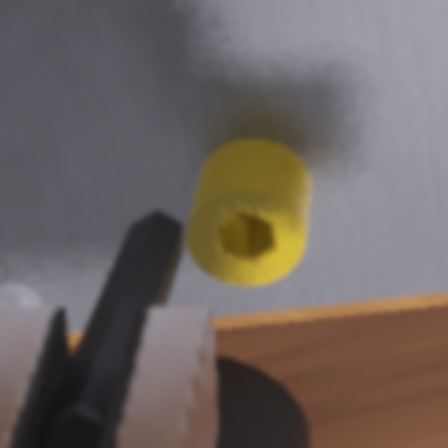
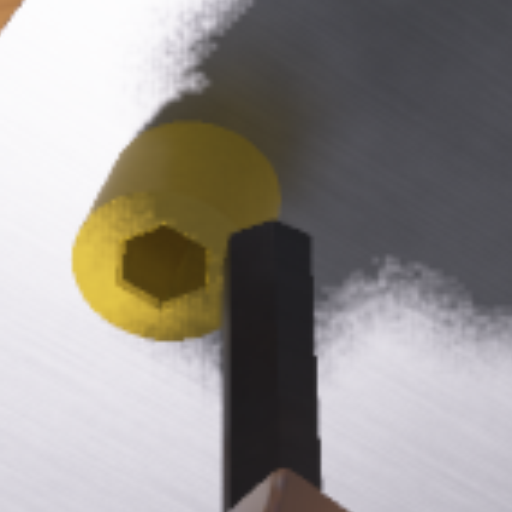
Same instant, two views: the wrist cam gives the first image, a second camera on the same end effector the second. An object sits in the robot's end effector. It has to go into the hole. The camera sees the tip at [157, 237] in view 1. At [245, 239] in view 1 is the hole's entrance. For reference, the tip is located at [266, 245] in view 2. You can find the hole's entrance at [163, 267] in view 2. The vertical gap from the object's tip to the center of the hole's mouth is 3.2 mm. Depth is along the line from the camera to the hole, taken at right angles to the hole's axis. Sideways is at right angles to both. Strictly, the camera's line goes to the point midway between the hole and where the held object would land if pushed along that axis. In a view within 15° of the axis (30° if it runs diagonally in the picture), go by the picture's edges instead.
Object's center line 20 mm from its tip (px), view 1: [121, 330]
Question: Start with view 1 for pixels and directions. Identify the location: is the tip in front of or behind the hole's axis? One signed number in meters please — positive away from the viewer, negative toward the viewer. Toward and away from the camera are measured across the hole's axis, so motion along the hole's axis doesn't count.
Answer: -0.001
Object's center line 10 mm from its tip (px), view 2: [269, 366]
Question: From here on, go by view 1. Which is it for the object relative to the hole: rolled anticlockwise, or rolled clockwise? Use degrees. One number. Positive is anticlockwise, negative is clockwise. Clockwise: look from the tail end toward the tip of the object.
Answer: -8
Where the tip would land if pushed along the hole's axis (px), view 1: [162, 216]
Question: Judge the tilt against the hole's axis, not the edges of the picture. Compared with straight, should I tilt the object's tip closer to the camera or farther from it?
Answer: Closer to the camera.
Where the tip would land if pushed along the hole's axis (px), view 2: [276, 218]
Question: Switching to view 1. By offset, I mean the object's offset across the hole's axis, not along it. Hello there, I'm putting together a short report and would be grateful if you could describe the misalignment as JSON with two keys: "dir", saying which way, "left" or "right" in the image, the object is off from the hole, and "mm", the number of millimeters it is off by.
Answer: {"dir": "left", "mm": 10}
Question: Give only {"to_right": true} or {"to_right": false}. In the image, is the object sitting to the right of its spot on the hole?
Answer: {"to_right": false}
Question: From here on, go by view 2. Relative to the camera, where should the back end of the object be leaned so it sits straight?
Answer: Toward the camera
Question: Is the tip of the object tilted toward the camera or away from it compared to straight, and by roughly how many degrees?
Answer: Toward the camera, 9°
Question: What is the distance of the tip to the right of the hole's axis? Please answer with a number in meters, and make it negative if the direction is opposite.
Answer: 0.006
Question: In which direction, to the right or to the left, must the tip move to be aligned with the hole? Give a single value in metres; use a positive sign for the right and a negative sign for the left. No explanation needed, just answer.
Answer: -0.006
